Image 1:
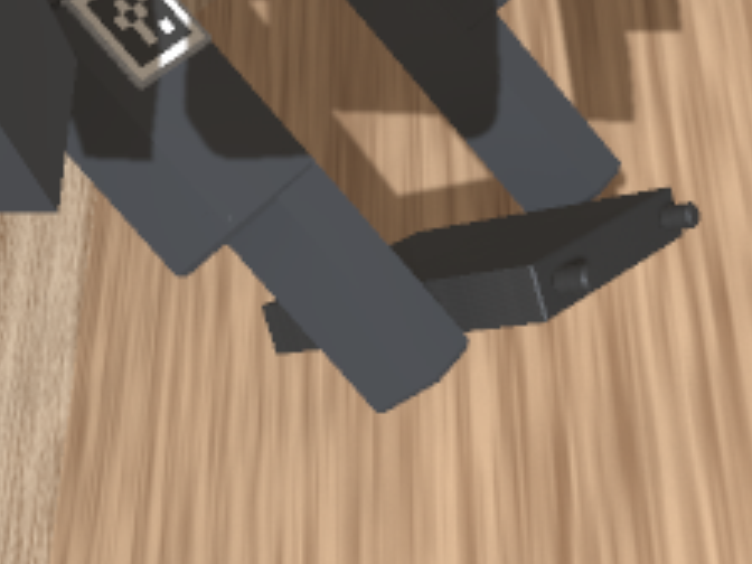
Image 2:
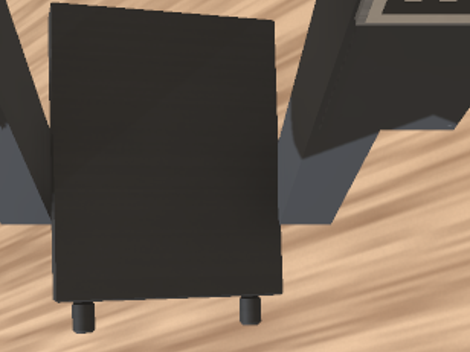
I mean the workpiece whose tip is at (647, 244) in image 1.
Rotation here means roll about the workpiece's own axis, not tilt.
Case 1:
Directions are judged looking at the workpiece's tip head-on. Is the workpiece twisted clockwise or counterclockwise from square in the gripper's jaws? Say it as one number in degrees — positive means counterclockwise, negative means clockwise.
-15
